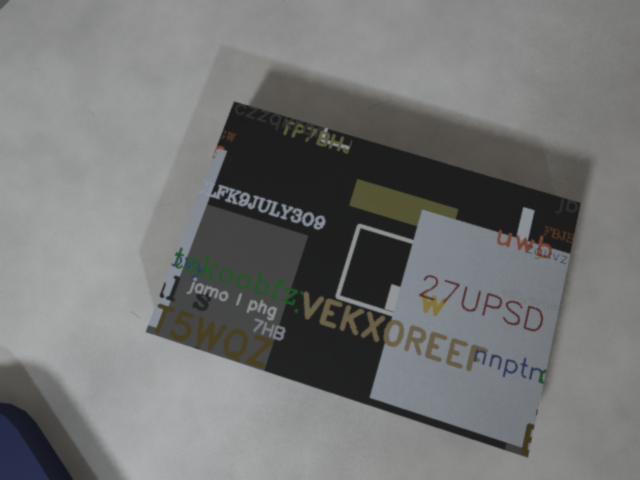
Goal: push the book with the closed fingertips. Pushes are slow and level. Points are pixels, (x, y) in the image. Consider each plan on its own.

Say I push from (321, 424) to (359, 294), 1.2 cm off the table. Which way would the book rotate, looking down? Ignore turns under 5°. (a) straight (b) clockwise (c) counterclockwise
a

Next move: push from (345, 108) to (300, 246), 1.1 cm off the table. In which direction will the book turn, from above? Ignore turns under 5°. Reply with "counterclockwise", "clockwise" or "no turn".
counterclockwise

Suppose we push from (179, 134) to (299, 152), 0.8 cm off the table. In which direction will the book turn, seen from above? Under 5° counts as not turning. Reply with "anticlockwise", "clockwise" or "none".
clockwise

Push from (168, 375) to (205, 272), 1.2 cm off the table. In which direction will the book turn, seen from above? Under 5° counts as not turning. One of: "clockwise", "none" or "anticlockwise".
clockwise

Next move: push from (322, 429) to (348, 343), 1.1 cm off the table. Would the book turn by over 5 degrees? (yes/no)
no

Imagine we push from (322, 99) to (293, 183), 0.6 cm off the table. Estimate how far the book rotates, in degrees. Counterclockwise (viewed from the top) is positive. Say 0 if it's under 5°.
18
